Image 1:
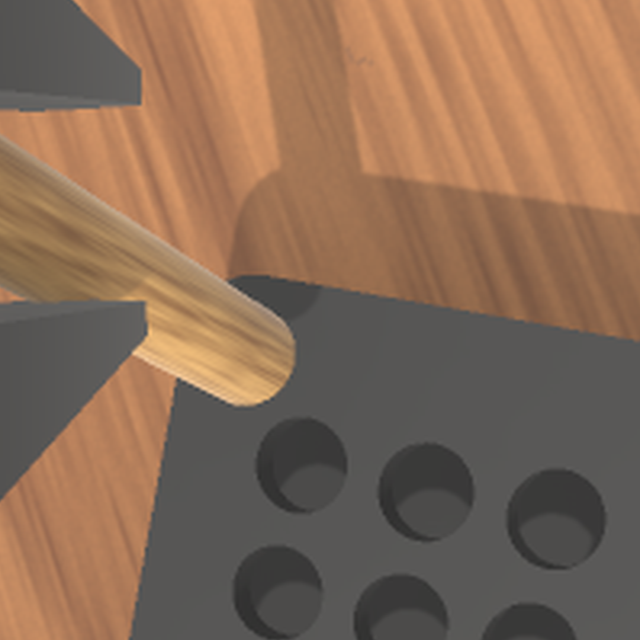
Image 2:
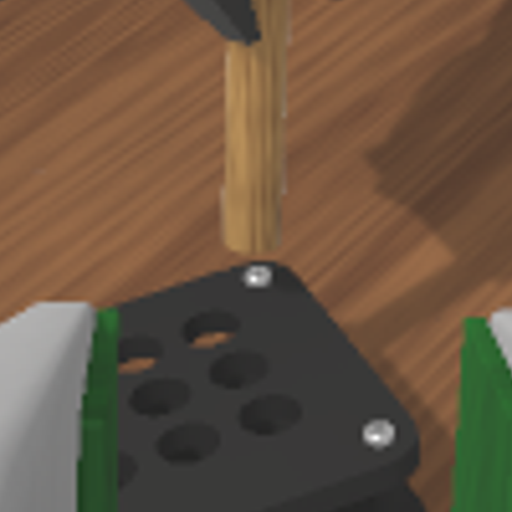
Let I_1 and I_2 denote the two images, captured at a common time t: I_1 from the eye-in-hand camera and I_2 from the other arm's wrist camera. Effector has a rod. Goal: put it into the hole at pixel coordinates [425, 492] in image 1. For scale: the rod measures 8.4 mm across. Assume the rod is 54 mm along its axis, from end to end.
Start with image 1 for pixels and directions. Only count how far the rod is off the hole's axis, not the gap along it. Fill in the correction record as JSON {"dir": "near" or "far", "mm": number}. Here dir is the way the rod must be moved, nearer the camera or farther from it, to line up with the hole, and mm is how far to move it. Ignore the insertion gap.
{"dir": "near", "mm": 12.2}
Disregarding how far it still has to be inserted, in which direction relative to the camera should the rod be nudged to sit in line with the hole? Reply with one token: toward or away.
toward
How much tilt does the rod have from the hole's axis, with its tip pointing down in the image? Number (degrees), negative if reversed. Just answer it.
11
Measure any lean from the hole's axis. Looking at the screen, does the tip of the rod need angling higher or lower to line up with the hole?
Higher
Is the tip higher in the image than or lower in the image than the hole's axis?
Higher
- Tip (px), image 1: (248, 356)
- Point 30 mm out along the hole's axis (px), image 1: (304, 510)
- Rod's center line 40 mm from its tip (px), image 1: (14, 221)
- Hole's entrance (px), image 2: (238, 369)
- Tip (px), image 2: (252, 241)
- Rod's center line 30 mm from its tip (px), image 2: (257, 46)
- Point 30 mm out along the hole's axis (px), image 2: (207, 186)
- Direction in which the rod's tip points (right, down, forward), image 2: [-0.02, 0.91, 0.42]
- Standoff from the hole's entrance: 10.3 mm
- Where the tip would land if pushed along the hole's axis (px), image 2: (261, 299)
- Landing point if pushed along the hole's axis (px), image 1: (292, 359)
